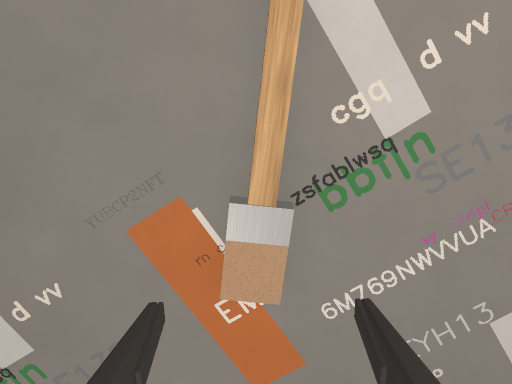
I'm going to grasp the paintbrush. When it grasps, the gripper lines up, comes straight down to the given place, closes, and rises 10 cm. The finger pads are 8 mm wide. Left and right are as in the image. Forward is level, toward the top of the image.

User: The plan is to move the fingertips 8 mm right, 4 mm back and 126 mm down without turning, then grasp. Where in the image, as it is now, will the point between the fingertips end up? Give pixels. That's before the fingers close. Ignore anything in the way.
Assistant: [269, 197]

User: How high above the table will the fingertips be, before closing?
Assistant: 16 mm

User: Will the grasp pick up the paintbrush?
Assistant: No.
